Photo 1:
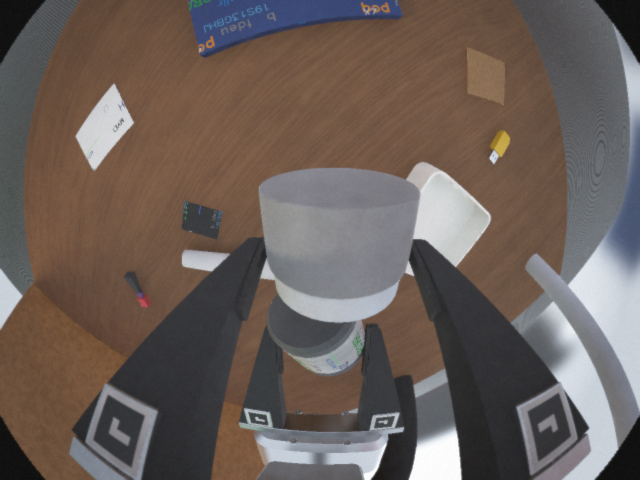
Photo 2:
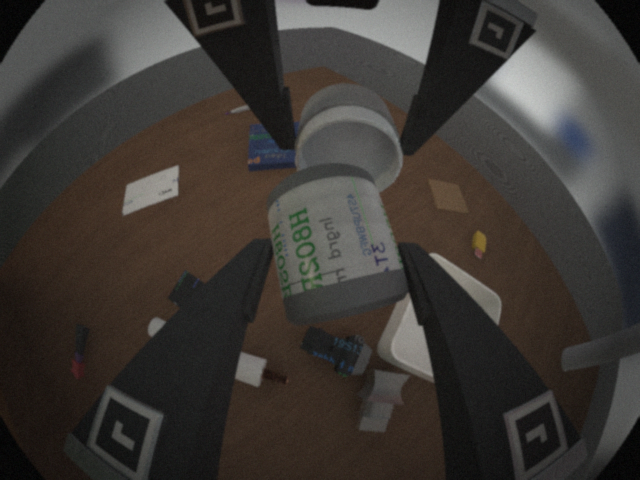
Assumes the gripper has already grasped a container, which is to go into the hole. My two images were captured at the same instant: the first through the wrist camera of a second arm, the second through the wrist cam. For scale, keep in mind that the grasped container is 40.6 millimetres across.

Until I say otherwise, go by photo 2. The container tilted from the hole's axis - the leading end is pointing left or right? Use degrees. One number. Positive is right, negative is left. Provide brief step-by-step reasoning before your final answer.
Leading end at (320, 193)
30 mm back along its center line: (339, 271)
If it were straight, that would be at (316, 266)
The difference has a component of 22.8 px right
At about 3.15 px/mm, that's 22.8 / 3.15 = 7.2 mm
Its rear end leans asin(7.2 / 30) = 14° that way, so its leading end points left
So: -14
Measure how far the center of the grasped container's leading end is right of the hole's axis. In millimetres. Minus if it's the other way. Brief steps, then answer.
Leading end at (320, 193), hole at (349, 165)
Gap along the axis ≈ 17.0 mm
Pushed straight in, it lands at (321, 164)
Its miss has a component of 27.7 px left
Scale that way ≈ 2.36 px/mm
Offset = 27.7 / 2.36 = 11.7 mm
So: -11.7
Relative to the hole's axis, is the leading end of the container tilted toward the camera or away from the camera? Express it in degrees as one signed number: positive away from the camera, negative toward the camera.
-15
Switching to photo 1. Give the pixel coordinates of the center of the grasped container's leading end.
(307, 307)
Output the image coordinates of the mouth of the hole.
(336, 277)
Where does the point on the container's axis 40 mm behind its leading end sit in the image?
(329, 341)
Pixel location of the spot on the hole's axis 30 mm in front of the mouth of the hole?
(334, 327)
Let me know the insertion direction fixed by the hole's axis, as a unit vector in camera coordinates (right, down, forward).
[-0.01, -0.88, -0.47]
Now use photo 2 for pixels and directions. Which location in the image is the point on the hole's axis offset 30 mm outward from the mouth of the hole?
(353, 221)
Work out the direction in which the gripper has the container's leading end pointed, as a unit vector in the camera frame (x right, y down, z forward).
[-0.22, -0.93, 0.29]
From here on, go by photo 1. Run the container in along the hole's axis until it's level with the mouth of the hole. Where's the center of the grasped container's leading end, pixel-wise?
(305, 276)
